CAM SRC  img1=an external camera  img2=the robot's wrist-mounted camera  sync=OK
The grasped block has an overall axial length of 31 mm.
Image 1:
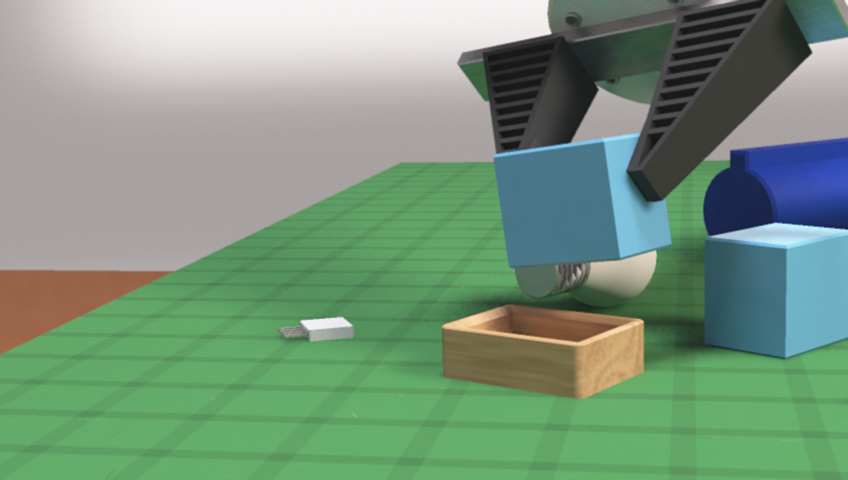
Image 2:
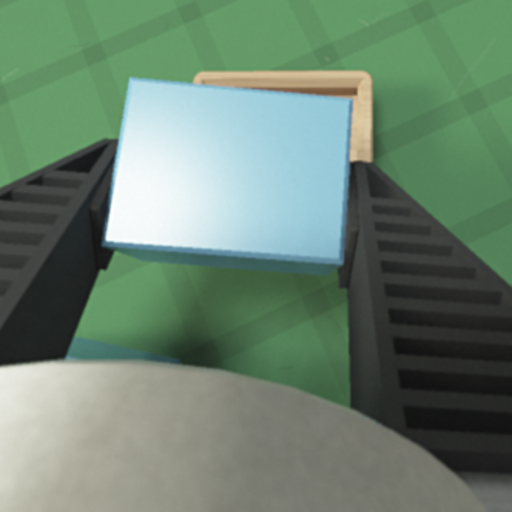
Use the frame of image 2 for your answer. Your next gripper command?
Tilt the grasped block's rear end 9° to the left, pivoting on its lower end. Roll it 3° anticlockwise, as seen from its rear end. Shift the grasped block 4.6 mm to the right and 17.6 mm toward the top of the picture. Then slide it straight in.
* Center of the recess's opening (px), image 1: x=542, y=322
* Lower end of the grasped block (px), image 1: x=590, y=258
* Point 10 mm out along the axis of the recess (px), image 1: x=542, y=285
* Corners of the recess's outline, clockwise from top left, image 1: x=456, y=325, x=513, y=307, x=628, y=320, x=575, y=340
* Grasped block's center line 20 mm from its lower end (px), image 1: x=579, y=184
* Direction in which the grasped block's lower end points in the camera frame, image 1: [0.14, 0.99, 0.05]
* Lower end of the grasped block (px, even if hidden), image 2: x=243, y=202
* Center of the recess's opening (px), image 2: x=279, y=138
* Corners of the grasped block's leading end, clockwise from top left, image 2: x=167, y=136, x=331, y=150, x=322, y=271, x=149, y=258
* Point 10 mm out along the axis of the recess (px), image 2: x=272, y=125
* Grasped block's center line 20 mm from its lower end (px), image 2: x=237, y=182
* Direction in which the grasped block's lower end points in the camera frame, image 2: [-0.08, 0.27, 0.96]
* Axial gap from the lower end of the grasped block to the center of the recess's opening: 14.9 mm
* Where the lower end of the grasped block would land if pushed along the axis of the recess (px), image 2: x=256, y=214
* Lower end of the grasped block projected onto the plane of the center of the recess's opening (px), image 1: x=590, y=312
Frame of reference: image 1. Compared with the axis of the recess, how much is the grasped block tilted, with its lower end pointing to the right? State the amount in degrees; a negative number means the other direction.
+7
